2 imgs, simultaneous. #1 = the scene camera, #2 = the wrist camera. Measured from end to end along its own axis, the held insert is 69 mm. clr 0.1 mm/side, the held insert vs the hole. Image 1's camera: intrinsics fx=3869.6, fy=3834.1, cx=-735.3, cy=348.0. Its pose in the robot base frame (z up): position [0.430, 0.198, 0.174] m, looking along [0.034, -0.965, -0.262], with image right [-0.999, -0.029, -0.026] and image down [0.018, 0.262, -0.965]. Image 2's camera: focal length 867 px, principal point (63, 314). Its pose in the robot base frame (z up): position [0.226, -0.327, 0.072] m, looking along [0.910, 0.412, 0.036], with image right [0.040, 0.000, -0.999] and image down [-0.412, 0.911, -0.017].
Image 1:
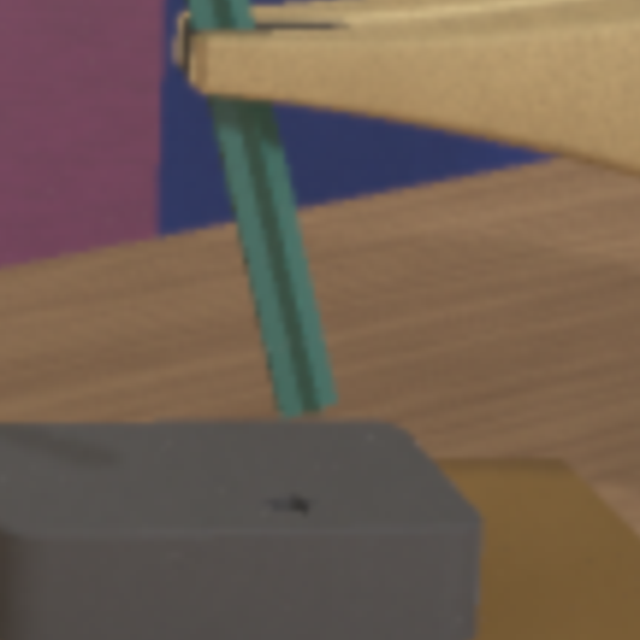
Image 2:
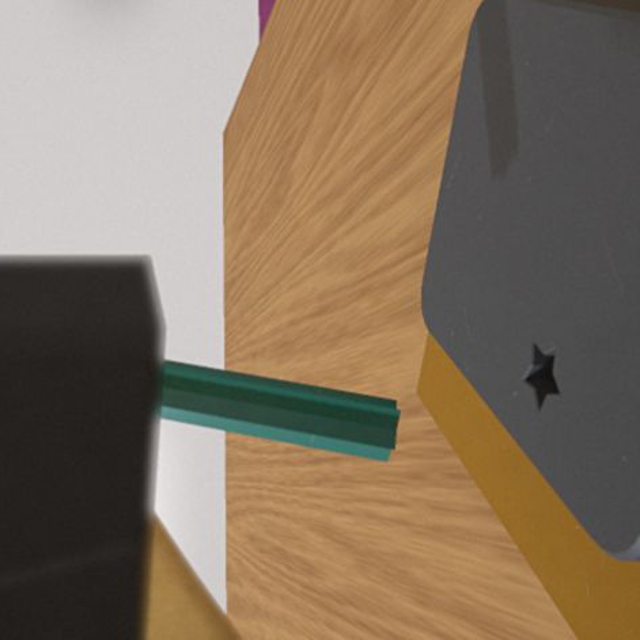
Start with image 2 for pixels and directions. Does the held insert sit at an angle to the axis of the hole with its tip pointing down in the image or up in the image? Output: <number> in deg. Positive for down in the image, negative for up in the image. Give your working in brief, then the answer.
Tip at (393, 430)
20 mm back along its center line: (225, 399)
If it were straight, that would be at (225, 427)
The difference has a component of 26.8 px up in the image
At about 8.19 px/mm, that's 26.8 / 8.19 = 3.3 mm
Its tail end leans asin(3.3 / 20) = 9° that way, so its tip points down in the image
Answer: 9
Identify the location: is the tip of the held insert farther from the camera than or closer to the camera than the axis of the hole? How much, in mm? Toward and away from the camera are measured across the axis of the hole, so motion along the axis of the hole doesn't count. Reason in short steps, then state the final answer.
Image 2: tip at (393, 430), hole at (541, 375)
Image 1: tip at (306, 409), hole at (291, 503)
Let g be the gap along the axis, d the offset away from image 2's camera, and s the offset downward in image 2
s ≈ 6.8 mm
In image 2 it looks 15.5 mm out along the axis: 0.89 g + 0.45 d - 0.02 s = 15.5
In image 1 it looks 1.3 mm across the axis (right is positive): -0.73 d + 0.68 s = 1.3
Solving: g = 15.3 mm, d = 4.6 mm
Answer: 4.6 mm farther
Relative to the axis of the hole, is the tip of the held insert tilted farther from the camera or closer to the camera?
Closer
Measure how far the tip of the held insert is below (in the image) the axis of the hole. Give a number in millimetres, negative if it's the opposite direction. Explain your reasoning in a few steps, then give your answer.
Tip at (393, 430), hole at (541, 375)
Gap along the axis ≈ 15.1 mm
Pushed straight in, it lands at (522, 433)
Its miss has a component of 58.9 px down in the image
Scale that way ≈ 8.61 px/mm
Offset = 58.9 / 8.61 = 6.8 mm
Answer: 6.8
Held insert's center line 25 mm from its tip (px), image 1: (264, 221)
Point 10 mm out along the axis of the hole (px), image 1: (294, 429)
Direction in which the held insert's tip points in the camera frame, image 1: [0.26, 0.95, 0.19]
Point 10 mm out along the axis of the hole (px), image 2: (452, 373)
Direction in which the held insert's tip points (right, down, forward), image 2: [0.96, 0.16, -0.23]
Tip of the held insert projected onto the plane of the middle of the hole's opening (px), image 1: (300, 523)
